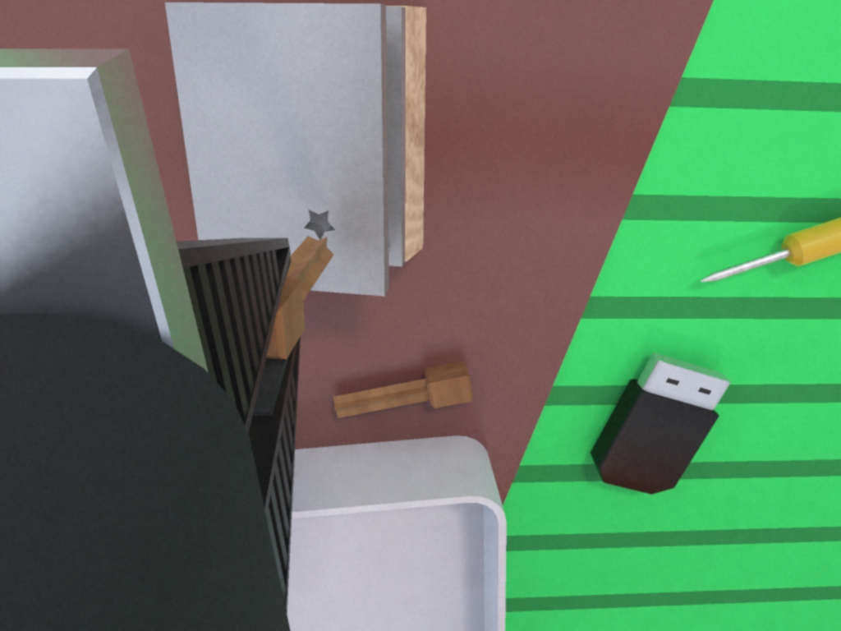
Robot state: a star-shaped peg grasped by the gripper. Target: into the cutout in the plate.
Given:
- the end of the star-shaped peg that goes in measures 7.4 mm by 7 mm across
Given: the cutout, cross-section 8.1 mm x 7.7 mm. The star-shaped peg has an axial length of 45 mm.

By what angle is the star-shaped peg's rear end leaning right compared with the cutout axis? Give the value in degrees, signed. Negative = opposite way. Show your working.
Tip at (318, 249)
30 mm back along its center line: (280, 299)
If it were straight, that would be at (268, 298)
The difference has a component of 12.1 px right
At about 5.03 px/mm, that's 12.1 / 5.03 = 2.4 mm
Its rear end leans asin(2.4 / 30) = 5° that way, so its tip points left
Answer: 5
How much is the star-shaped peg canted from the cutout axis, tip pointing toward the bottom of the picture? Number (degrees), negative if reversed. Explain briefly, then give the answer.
Tip at (318, 249)
30 mm back along its center line: (280, 299)
If it were straight, that would be at (268, 298)
The difference has a component of 0.6 px toward the top of the picture
At about 4.89 px/mm, that's 0.6 / 4.89 = 0.1 mm
Its rear end leans asin(0.1 / 30) = 0° that way
Answer: 0
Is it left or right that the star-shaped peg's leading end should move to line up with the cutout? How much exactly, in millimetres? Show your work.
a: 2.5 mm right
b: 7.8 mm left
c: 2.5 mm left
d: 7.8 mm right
Tip at (318, 249), cutout at (319, 223)
Gap along the axis ≈ 8.9 mm
Pushed straight in, it lands at (329, 237)
Its miss has a component of 9.7 px right
Scale that way ≈ 3.95 px/mm
Offset = 9.7 / 3.95 = 2.5 mm
Answer: c
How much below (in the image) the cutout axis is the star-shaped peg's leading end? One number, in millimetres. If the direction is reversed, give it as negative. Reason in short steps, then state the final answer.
Tip at (318, 249), cutout at (319, 223)
Gap along the axis ≈ 8.9 mm
Pushed straight in, it lands at (329, 237)
Its miss has a component of 13.4 px toward the bottom of the picture
Scale that way ≈ 3.97 px/mm
Offset = 13.4 / 3.97 = 3.4 mm
Answer: 3.4
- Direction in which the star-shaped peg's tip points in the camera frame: [0.09, -0.41, 0.91]
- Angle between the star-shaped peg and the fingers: 11°
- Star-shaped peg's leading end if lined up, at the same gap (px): (307, 234)
